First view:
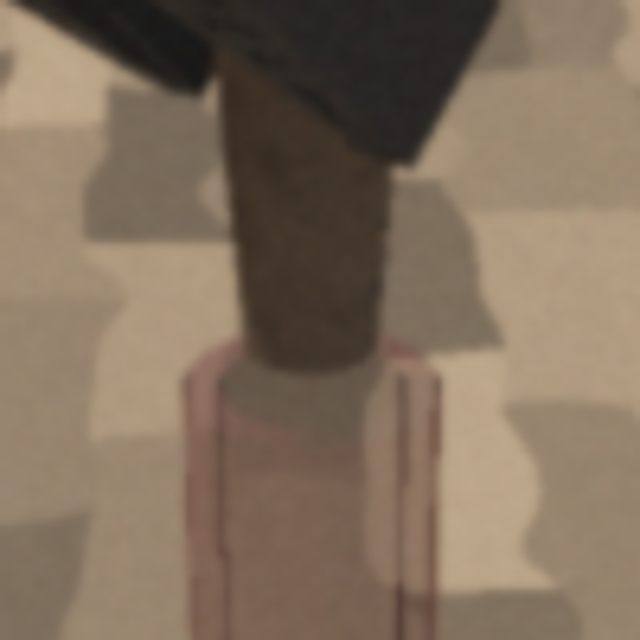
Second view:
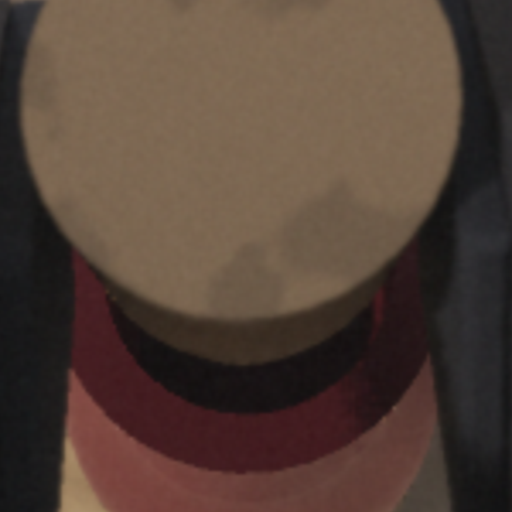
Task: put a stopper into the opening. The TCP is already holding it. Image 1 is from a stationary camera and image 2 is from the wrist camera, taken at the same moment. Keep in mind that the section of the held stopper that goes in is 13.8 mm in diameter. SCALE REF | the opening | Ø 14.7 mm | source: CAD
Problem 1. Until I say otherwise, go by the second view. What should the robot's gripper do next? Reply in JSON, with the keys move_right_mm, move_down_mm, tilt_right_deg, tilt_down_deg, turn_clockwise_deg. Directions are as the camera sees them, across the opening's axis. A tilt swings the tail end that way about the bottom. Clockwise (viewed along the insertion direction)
{"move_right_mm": 0.1, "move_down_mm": 0.0, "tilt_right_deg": 0, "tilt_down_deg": 0, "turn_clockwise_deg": 0}

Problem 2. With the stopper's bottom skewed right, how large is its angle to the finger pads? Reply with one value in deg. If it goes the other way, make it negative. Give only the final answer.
-0.1
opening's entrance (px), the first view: (312, 384)
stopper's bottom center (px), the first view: (310, 342)
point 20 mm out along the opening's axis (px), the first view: (310, 149)
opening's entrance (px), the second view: (249, 262)
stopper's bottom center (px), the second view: (246, 253)
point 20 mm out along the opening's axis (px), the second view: (247, 204)
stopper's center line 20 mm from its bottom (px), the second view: (244, 192)
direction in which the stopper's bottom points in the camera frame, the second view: [-0.05, 0.36, 0.93]
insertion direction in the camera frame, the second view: [-0.05, 0.36, 0.93]
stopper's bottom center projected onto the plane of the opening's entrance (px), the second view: (246, 262)
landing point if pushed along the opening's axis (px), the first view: (310, 383)

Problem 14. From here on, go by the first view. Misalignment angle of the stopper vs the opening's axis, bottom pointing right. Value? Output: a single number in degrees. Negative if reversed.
-0.1
